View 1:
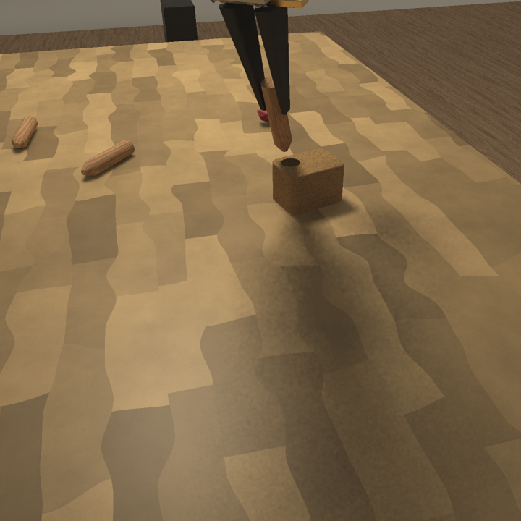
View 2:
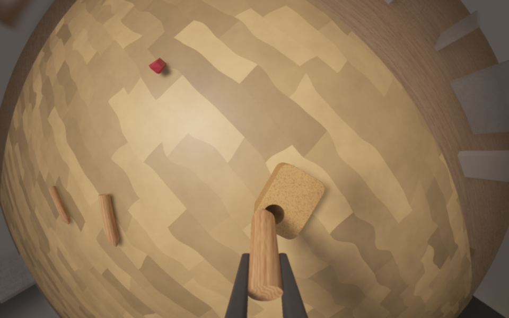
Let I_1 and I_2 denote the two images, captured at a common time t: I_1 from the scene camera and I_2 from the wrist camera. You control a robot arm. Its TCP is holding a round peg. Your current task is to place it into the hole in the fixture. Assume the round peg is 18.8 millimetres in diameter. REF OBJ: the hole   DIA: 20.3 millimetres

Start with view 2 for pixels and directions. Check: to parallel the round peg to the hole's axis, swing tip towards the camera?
No
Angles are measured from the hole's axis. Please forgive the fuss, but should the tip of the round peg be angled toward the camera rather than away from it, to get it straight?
No
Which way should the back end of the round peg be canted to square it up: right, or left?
It should be canted right.
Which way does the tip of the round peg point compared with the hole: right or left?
Right
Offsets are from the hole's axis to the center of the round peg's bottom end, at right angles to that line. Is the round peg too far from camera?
No
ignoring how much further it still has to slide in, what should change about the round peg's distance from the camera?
make it farther
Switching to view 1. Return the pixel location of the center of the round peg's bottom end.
[284, 149]
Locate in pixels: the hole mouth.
[290, 162]
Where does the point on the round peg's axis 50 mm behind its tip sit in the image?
[276, 109]
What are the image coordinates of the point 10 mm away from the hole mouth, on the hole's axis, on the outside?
[290, 153]
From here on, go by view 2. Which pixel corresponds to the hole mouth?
[273, 214]
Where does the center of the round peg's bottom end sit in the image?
[262, 211]
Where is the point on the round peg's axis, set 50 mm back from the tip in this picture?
[264, 255]
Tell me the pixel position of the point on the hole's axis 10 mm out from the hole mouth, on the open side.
[274, 218]
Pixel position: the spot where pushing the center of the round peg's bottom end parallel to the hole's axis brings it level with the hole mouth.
[262, 208]
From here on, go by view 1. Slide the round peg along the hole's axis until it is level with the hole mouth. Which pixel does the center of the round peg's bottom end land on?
[284, 158]
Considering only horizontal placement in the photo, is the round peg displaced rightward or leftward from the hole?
It's displaced leftward.
